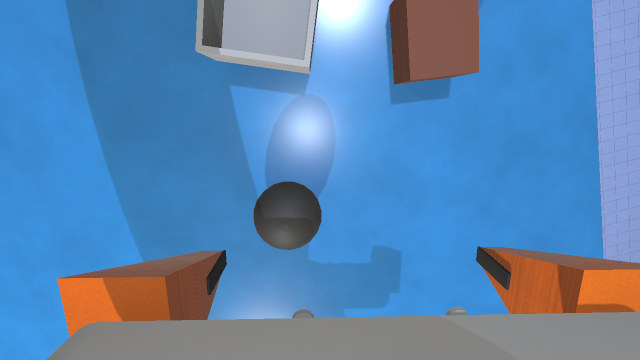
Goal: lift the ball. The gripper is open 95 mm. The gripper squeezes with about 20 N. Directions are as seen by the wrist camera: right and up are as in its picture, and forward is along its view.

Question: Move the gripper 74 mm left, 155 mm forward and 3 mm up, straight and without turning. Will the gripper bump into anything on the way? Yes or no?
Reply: Yes

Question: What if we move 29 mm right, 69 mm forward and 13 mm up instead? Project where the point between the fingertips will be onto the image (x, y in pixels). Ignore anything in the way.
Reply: [389, 206]

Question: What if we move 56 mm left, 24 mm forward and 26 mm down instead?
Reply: [223, 299]

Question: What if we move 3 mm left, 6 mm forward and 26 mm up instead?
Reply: [343, 187]

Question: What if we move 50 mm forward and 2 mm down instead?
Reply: [342, 237]

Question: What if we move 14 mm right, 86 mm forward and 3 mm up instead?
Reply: [360, 219]

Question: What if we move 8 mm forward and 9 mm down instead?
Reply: [350, 273]
